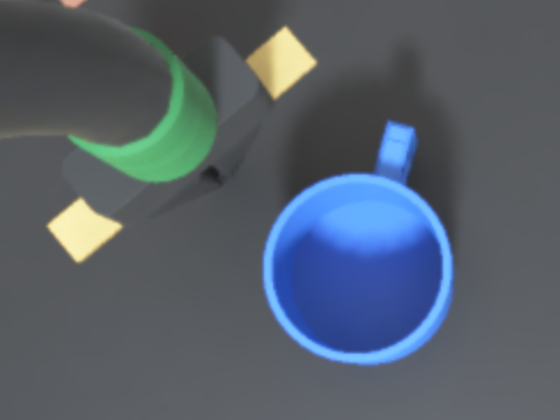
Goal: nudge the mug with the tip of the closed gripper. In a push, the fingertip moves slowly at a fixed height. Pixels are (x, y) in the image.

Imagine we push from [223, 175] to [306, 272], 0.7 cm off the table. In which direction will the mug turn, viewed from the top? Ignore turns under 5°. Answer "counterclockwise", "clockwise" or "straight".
counterclockwise
